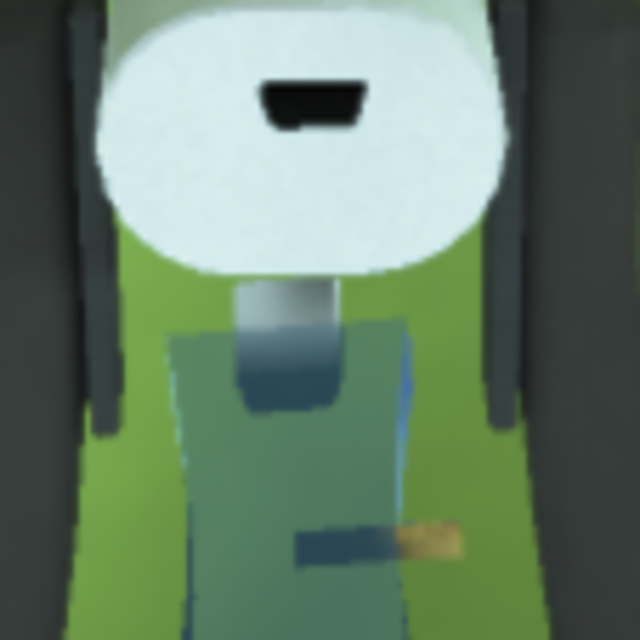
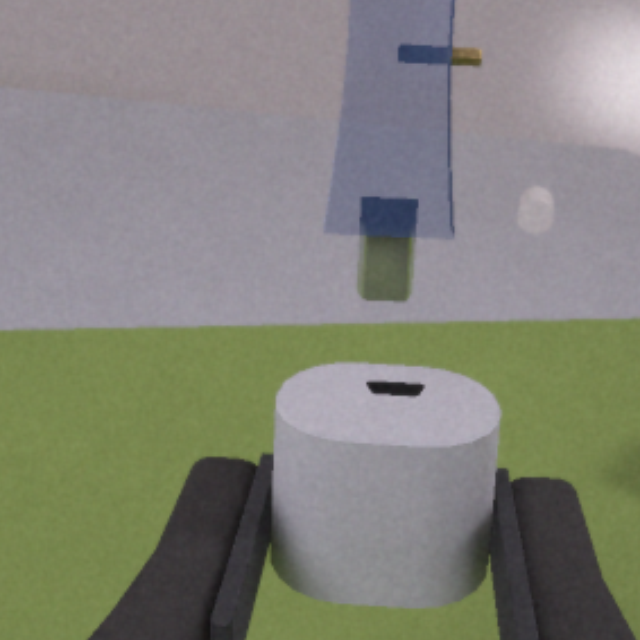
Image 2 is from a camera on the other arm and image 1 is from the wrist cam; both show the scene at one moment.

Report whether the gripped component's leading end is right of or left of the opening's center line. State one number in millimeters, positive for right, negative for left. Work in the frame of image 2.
-1.7
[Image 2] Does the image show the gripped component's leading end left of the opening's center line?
Yes
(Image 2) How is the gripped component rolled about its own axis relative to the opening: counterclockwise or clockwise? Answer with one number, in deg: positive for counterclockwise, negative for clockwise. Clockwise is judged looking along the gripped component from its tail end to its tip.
3.4
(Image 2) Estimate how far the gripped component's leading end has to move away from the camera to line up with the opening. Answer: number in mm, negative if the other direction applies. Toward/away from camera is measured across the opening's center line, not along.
5.7
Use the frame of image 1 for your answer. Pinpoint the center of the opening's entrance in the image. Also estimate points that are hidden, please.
(312, 104)
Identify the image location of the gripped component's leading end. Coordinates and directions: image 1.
(287, 297)
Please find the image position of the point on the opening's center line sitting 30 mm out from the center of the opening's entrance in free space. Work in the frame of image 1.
(324, 364)
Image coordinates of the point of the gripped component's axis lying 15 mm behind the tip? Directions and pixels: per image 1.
(291, 440)
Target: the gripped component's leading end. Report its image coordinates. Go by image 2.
(384, 296)
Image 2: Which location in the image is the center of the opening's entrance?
(395, 388)
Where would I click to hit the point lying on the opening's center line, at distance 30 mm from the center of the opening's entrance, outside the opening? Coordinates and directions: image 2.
(411, 121)
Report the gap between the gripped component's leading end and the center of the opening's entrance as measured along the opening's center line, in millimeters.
12.8
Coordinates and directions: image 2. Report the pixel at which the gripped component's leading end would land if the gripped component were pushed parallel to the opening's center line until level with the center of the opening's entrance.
(377, 412)
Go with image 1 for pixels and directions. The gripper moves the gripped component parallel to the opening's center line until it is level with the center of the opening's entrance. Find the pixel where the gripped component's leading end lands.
(285, 193)
